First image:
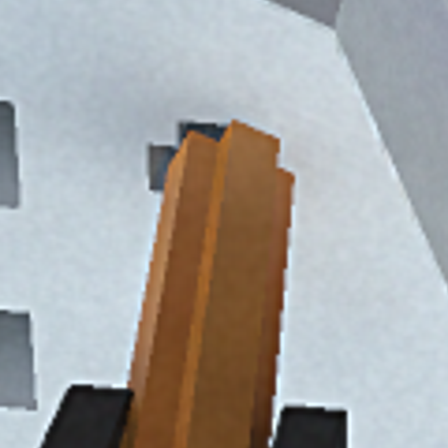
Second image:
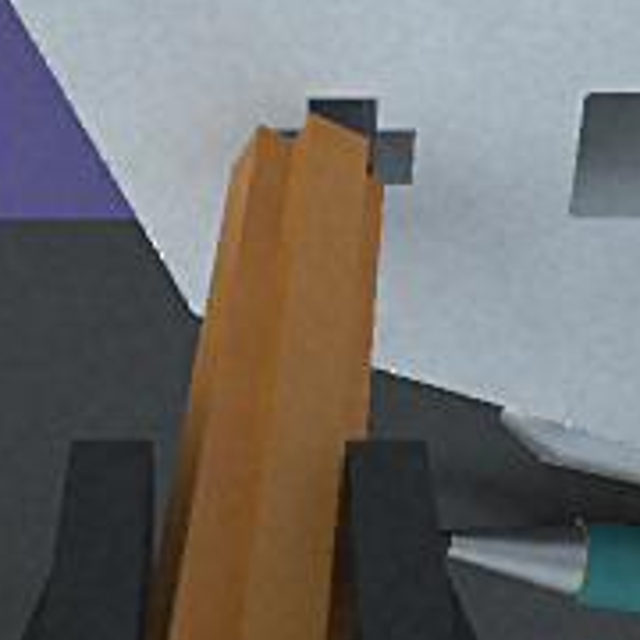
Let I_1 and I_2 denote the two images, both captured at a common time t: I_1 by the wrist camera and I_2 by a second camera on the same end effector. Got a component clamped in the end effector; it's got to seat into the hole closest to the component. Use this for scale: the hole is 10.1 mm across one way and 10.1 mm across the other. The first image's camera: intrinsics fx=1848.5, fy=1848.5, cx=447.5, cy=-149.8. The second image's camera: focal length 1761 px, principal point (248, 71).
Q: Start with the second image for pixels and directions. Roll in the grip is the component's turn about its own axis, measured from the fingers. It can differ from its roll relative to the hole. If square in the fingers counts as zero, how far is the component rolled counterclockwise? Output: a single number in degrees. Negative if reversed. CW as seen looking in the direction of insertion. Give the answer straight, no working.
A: -26.2
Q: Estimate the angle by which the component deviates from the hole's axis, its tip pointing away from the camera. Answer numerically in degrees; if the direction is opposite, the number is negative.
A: 1.4
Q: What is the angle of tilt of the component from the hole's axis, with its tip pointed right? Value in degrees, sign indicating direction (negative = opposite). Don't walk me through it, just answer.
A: 6.1
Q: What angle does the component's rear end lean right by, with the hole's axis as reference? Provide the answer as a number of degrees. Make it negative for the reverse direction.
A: -6.1
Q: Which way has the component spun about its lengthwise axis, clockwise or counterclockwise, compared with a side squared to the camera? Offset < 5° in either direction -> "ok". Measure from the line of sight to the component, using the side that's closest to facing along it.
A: clockwise
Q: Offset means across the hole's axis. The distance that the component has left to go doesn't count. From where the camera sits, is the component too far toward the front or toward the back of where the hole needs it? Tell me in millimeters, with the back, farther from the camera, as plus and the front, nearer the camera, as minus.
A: +1 mm
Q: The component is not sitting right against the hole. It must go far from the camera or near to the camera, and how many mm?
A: Near to the camera, by 1 mm.
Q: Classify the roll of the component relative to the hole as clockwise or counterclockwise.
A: clockwise
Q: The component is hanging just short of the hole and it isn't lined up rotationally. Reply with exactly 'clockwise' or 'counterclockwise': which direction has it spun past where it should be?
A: clockwise
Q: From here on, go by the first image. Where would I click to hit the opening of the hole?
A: (206, 172)
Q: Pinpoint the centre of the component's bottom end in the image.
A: (231, 170)
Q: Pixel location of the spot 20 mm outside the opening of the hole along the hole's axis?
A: (152, 330)
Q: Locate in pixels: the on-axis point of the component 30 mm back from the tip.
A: (195, 432)
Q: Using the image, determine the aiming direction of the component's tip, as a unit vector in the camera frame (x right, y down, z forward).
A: [-0.02, -0.45, 0.89]
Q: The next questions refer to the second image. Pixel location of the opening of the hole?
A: (340, 156)
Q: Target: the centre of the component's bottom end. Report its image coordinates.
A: (308, 174)
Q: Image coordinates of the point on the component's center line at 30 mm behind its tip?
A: (264, 505)
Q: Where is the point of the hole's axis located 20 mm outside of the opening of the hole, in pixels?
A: (355, 363)
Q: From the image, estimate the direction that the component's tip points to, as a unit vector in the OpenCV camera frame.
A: [0.11, -0.56, 0.82]
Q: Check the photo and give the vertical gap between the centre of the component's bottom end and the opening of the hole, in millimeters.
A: 1 mm
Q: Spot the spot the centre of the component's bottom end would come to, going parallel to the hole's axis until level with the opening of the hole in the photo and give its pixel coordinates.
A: (307, 168)
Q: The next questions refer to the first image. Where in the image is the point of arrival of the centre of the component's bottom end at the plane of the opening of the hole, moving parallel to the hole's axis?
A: (233, 165)
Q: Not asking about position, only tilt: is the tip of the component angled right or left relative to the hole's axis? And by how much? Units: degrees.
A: left, 6.2°
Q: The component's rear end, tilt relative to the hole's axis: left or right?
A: right
